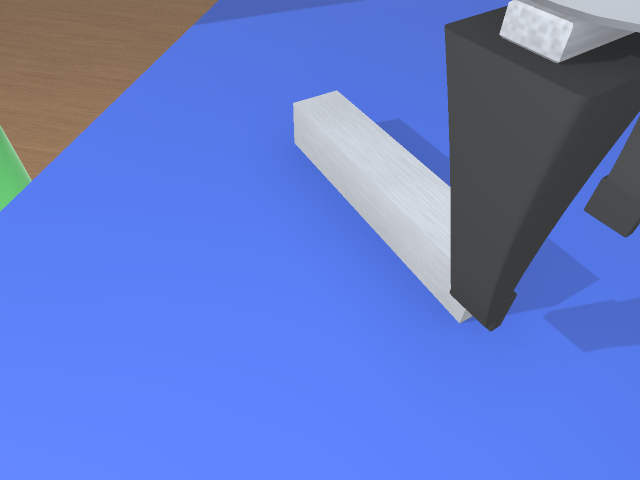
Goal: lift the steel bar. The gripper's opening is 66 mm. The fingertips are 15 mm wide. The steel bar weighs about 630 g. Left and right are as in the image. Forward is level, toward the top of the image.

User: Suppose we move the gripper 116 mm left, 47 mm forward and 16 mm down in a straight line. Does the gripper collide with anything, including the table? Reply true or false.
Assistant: true
